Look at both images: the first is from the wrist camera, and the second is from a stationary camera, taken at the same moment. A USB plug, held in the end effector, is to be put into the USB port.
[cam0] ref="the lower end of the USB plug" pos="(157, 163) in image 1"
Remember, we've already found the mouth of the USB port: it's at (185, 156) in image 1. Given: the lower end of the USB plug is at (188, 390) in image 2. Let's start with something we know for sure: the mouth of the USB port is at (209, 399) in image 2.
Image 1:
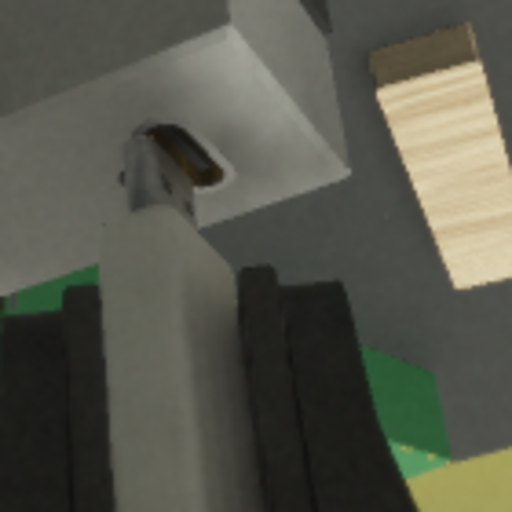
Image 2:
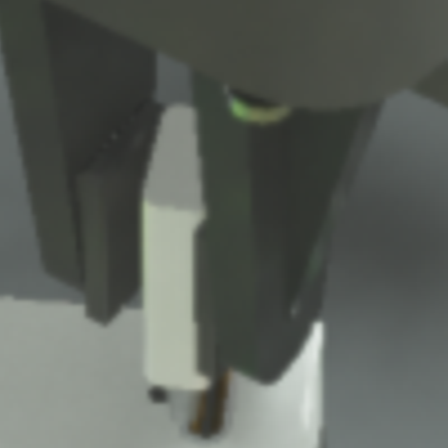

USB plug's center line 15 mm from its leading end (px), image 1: (177, 355)
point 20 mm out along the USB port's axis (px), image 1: (207, 420)
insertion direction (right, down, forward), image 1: [-0.07, -0.81, 0.58]
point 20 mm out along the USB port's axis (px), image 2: (205, 247)
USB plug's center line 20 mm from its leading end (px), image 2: (187, 242)
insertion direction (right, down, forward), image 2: [0.00, 0.59, 0.81]
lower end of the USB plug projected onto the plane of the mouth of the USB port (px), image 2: (188, 391)
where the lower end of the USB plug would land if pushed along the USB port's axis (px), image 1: (157, 160)

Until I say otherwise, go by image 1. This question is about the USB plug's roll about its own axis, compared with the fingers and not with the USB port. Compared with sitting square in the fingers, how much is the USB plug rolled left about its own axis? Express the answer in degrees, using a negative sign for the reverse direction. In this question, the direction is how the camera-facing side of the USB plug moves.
23.0

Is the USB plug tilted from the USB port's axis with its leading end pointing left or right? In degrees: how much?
1.6° left

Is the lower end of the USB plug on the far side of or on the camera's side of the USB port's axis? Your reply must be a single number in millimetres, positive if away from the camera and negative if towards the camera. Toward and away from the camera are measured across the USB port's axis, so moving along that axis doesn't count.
0.2

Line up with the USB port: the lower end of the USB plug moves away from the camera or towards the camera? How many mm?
0.2 mm towards
